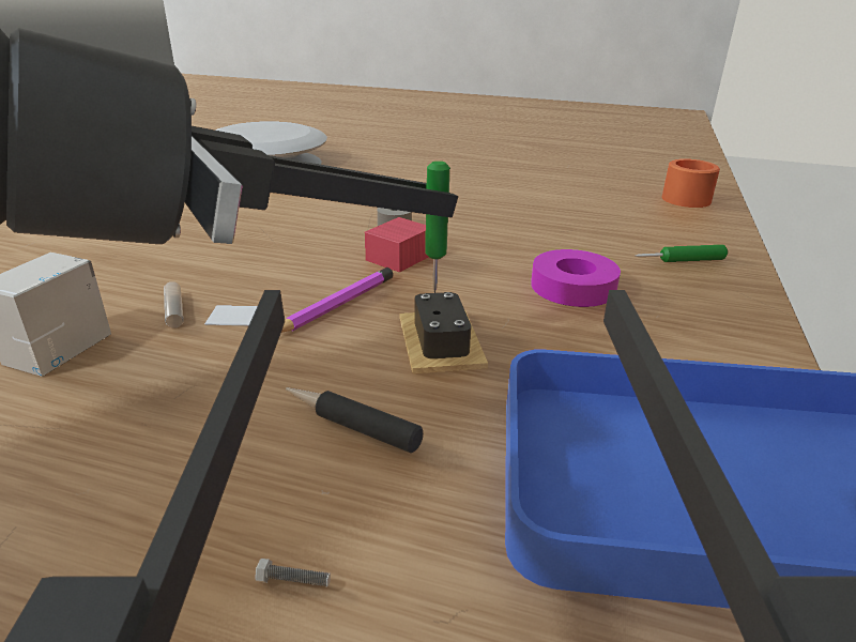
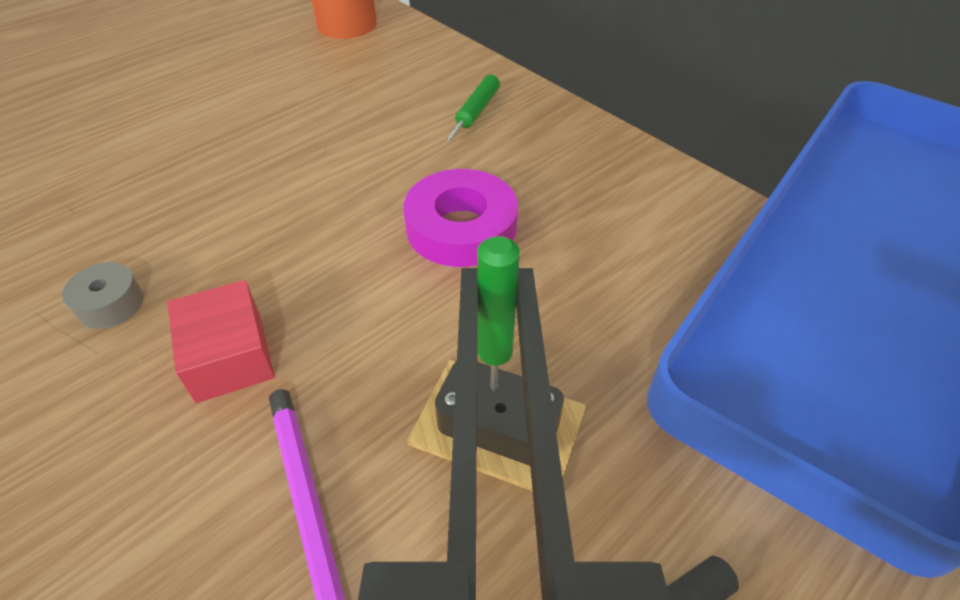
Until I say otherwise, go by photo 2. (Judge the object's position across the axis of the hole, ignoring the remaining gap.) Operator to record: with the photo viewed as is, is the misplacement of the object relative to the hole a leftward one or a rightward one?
Leftward
